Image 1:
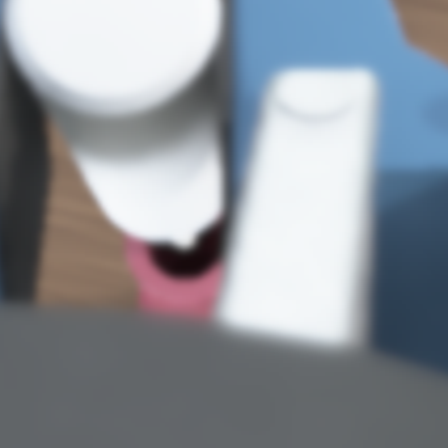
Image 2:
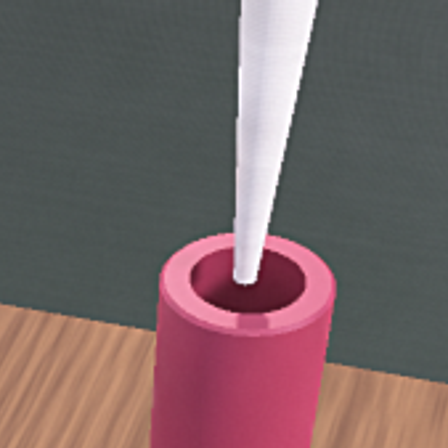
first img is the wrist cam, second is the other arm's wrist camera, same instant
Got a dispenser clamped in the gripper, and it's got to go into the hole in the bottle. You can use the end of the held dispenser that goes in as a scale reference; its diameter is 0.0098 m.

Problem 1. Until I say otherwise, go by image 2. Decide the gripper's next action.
It's lined up and straight, so guide it straight in.
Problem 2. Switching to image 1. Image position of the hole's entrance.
(185, 241)
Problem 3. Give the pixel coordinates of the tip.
(185, 238)
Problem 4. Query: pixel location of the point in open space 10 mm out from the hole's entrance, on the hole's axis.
(181, 229)
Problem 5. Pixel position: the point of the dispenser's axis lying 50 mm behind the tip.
(164, 175)
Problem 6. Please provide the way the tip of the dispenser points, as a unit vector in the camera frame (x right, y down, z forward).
[0.03, 0.19, 0.98]
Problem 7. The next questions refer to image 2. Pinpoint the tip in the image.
(244, 277)
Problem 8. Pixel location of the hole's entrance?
(247, 279)
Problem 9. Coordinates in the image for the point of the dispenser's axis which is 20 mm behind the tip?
(270, 67)
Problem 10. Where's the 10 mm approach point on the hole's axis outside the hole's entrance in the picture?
(258, 180)
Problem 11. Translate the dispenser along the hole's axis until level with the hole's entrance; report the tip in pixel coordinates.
(244, 279)
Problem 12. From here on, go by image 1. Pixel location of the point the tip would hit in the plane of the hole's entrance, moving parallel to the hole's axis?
(185, 238)
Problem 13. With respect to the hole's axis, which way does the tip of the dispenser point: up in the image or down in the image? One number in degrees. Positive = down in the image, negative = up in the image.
-1
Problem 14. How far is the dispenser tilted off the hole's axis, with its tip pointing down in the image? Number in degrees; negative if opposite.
-1
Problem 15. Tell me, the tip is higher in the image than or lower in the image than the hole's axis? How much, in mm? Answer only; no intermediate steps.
Higher, 0.3 mm
